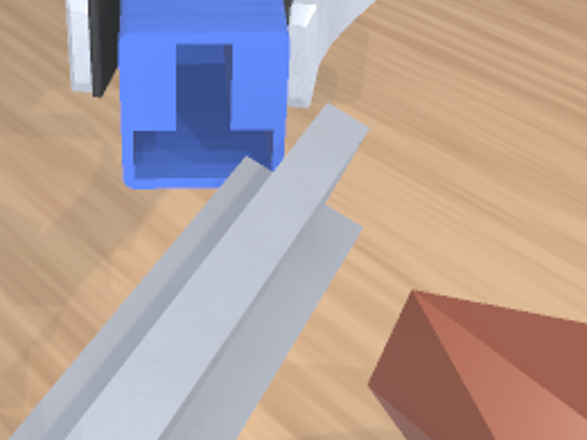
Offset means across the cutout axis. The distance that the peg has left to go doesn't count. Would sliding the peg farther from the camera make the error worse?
Yes
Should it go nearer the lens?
Yes
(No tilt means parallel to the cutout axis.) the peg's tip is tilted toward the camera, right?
no
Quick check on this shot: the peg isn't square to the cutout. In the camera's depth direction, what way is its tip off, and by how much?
Away from the camera, 7°
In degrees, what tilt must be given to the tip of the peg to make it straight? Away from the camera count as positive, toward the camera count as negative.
-7°
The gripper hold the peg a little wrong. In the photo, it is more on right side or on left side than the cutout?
Right side
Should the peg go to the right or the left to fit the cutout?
It should go to the left.
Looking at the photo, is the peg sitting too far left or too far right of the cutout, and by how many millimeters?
Too far right, 14.8 mm
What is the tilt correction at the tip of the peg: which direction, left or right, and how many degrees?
Left, 21°
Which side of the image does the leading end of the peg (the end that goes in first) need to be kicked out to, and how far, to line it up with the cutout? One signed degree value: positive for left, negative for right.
21°
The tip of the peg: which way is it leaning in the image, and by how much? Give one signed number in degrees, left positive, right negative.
-21°
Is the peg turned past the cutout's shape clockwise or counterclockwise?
clockwise
